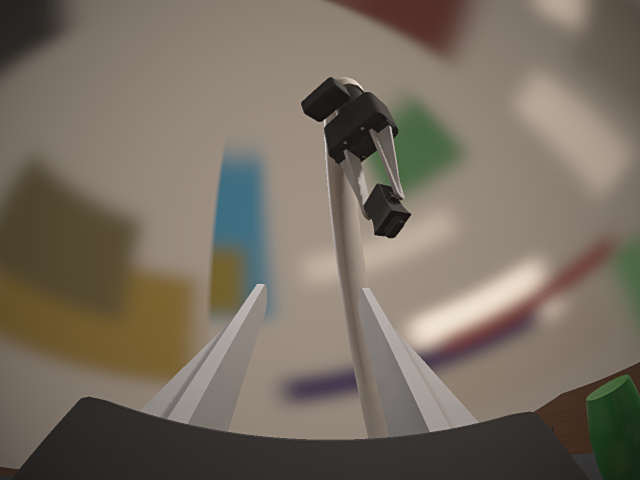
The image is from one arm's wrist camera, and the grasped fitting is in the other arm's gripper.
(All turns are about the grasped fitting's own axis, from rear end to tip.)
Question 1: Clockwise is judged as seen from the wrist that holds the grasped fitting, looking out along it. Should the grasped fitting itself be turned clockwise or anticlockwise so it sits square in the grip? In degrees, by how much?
anticlockwise, 21 deg

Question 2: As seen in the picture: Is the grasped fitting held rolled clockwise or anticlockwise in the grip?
anticlockwise
